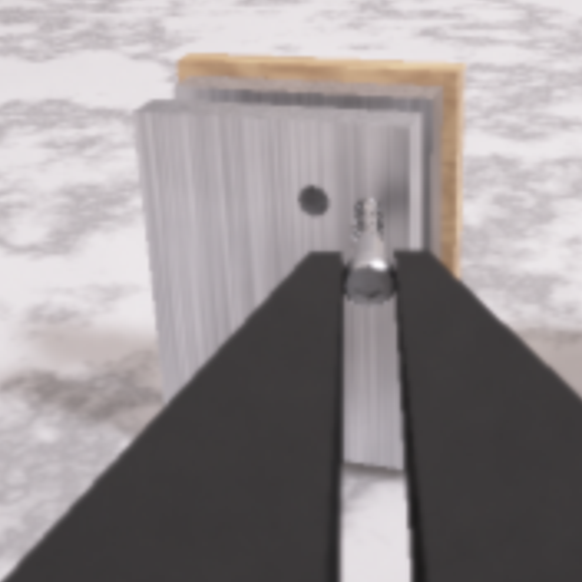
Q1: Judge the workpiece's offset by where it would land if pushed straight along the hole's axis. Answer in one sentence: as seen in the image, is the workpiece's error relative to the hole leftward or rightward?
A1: Its error is rightward.
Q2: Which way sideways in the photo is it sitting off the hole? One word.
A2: right
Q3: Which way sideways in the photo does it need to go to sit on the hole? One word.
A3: left
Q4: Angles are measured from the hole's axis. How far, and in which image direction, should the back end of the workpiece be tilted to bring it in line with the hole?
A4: 16° to the left
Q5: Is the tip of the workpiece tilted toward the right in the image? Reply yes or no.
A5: no
